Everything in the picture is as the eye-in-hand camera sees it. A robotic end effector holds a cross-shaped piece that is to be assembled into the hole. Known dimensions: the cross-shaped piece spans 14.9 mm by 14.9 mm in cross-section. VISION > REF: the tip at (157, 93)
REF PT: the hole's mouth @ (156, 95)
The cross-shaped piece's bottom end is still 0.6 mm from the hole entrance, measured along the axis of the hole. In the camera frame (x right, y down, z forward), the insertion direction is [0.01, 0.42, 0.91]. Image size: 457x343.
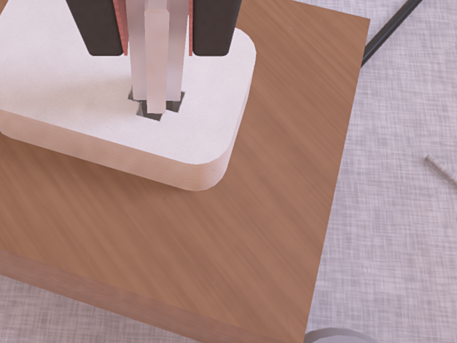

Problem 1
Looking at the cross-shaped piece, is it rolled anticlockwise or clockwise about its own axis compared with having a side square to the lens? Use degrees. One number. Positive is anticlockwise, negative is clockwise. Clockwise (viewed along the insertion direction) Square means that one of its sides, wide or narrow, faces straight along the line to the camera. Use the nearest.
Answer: -1

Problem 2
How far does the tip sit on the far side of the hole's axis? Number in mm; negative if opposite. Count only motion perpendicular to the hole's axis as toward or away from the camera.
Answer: 0.3

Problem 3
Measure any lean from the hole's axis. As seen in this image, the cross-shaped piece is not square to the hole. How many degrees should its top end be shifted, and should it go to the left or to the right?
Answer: 3 degrees, to the left

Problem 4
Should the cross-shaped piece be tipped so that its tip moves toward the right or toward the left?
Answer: Its tip should move toward the right.

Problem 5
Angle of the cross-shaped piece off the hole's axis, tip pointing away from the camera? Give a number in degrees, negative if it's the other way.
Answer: 1

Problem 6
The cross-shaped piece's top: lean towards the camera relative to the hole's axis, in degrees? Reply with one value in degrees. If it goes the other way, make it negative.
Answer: 1

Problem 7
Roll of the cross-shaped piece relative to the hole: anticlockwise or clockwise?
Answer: anticlockwise

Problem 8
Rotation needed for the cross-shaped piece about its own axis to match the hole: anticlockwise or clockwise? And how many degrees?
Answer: clockwise, 17 deg
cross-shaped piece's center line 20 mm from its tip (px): (157, 61)
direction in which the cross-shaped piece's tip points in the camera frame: [-0.05, 0.40, 0.91]
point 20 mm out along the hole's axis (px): (152, 62)
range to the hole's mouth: 17.7 cm
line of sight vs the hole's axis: 29 deg
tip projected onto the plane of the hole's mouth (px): (157, 94)
